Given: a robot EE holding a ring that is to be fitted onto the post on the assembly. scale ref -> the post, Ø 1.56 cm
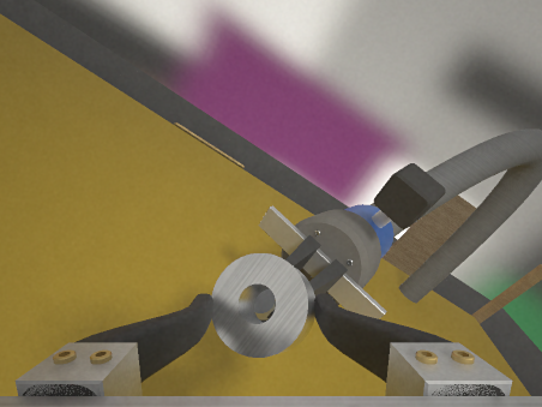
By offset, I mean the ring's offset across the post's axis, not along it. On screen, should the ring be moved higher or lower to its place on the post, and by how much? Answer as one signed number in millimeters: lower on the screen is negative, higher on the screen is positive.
+5.2 mm
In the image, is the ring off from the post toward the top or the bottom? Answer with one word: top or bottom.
bottom
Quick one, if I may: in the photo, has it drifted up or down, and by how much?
Down, 5.2 mm
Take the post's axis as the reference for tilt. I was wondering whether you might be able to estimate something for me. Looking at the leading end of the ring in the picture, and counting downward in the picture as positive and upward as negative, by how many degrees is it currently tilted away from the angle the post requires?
-4°
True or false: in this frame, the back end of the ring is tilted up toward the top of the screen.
False
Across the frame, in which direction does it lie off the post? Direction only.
right
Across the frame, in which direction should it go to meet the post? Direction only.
left
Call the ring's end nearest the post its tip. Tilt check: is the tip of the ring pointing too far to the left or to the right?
right
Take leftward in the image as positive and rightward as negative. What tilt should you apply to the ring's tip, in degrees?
17°
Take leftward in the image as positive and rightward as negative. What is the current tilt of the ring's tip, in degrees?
-17°
